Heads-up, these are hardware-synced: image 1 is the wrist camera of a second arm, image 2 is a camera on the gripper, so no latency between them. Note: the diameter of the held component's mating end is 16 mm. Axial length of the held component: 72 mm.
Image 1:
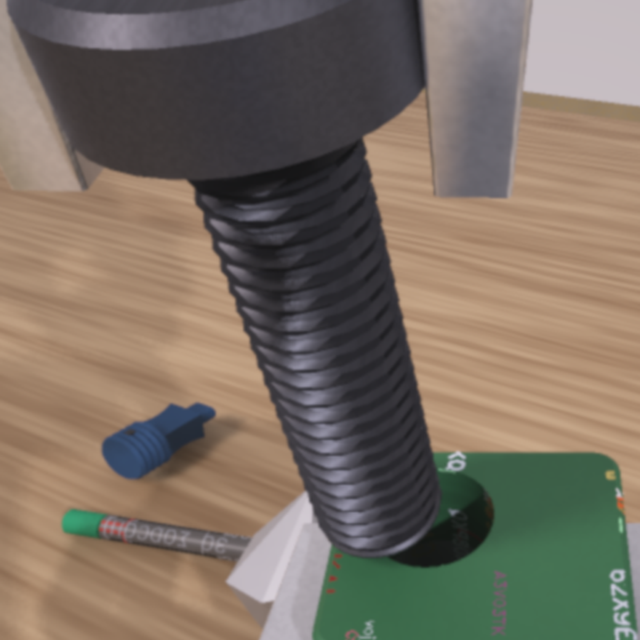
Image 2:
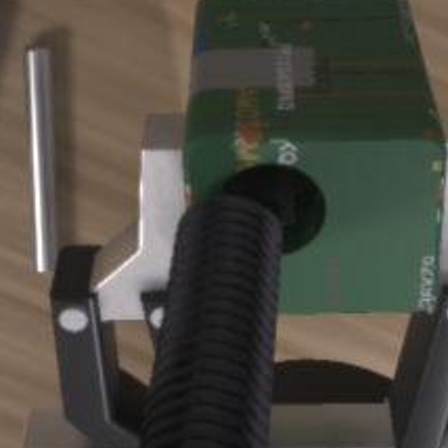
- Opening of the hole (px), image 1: (431, 515)
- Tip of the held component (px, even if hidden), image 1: (381, 507)
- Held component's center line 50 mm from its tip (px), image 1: (284, 182)
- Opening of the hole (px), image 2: (270, 211)
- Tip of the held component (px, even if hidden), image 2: (229, 234)
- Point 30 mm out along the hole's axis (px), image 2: (273, 343)
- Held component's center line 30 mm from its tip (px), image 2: (211, 387)
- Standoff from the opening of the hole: 3.3 mm
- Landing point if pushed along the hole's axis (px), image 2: (229, 221)
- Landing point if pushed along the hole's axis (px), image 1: (383, 525)

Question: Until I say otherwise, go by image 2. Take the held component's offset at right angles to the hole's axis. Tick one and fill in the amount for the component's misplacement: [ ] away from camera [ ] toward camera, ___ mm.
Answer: Away from camera, 1.7 mm

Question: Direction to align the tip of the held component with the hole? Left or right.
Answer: Right

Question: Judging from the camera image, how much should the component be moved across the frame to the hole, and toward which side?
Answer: 6.0 mm toward the right

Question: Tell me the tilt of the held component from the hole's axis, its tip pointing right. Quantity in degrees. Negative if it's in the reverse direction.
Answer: 4

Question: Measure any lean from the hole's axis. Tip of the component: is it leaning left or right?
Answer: Right.

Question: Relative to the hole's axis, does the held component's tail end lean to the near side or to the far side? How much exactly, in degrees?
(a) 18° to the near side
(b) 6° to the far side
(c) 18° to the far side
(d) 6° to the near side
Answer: b

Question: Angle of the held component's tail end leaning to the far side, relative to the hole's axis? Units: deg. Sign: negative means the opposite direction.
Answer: 6
